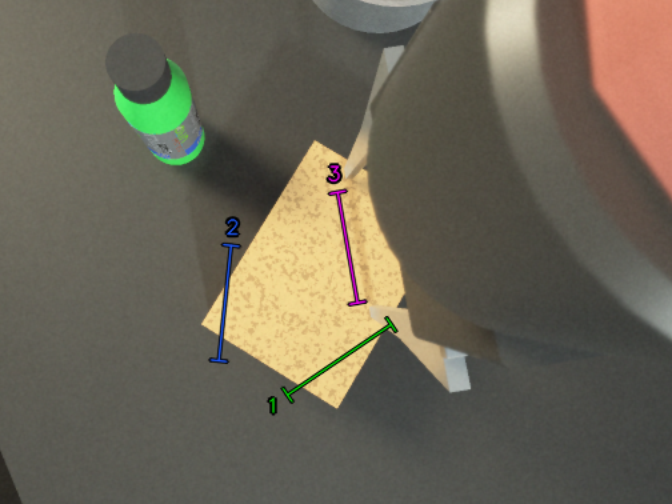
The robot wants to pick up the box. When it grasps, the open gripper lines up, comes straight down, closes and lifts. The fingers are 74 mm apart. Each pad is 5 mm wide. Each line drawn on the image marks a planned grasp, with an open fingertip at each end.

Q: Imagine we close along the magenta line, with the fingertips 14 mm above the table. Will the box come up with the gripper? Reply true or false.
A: false
